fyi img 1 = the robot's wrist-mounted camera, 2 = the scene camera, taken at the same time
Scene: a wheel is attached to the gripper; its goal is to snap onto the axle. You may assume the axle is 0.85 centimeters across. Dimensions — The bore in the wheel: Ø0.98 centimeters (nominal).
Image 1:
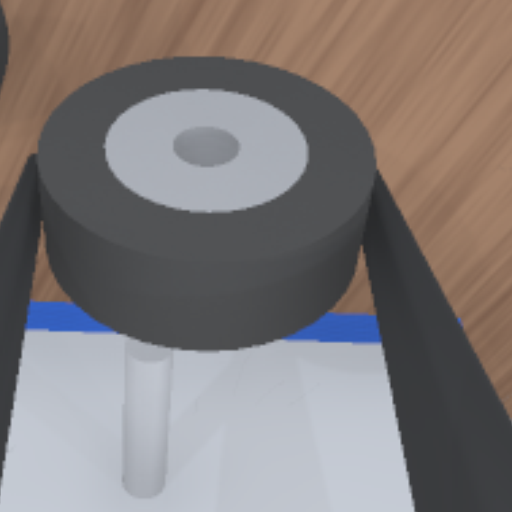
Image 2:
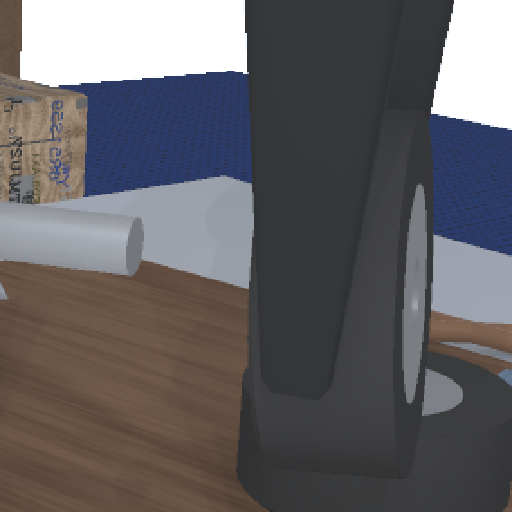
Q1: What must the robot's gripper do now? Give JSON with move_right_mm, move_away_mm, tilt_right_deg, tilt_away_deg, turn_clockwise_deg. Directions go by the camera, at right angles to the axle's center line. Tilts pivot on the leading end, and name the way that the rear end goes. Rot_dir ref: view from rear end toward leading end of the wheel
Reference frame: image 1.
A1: {"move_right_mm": -7.5, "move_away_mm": -1.0, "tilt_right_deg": 1, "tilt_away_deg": 4, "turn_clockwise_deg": 0}
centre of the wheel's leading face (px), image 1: (201, 237)
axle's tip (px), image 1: (149, 344)
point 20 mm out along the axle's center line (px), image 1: (153, 257)
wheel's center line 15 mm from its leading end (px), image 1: (205, 162)
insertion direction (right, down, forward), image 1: [-0.04, 0.77, 0.63]
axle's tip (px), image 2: (135, 246)
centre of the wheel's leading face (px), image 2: (283, 285)
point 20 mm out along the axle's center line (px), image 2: (269, 263)
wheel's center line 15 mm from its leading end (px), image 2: (392, 291)
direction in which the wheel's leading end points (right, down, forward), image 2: [-0.98, -0.04, 0.20]
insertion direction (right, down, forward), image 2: [-0.97, -0.10, 0.21]
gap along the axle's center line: 23.8 mm
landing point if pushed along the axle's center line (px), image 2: (118, 264)
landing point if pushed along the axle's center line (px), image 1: (192, 343)
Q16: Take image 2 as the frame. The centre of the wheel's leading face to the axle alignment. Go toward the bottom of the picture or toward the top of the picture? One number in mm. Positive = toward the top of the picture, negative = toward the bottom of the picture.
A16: 2.8
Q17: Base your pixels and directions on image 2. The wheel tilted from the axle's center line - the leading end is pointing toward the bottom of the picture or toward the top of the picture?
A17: down
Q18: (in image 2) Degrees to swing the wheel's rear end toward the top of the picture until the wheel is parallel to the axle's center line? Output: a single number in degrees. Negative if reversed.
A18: -4
